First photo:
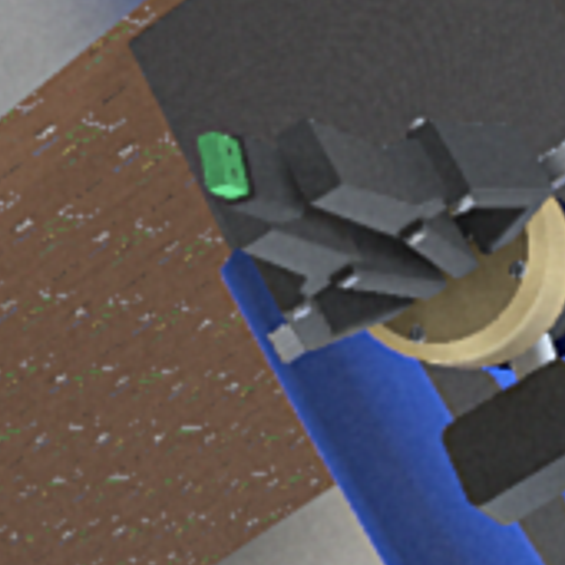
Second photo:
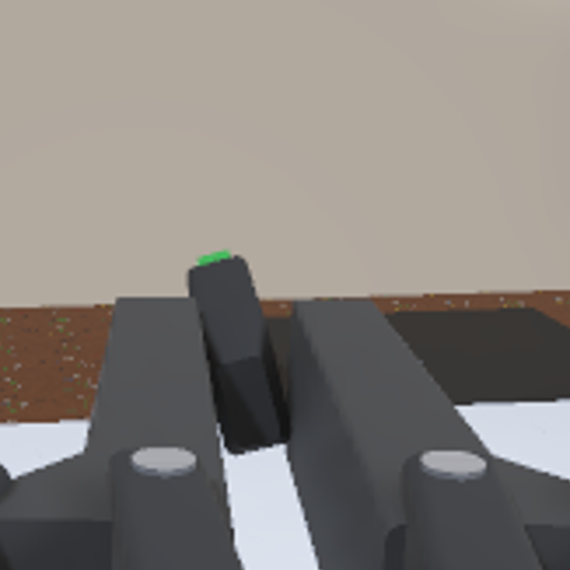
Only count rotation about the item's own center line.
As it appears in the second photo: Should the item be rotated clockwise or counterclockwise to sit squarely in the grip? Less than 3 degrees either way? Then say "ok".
clockwise
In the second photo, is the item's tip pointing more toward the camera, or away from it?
away
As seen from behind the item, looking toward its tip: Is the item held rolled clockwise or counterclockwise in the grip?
counterclockwise
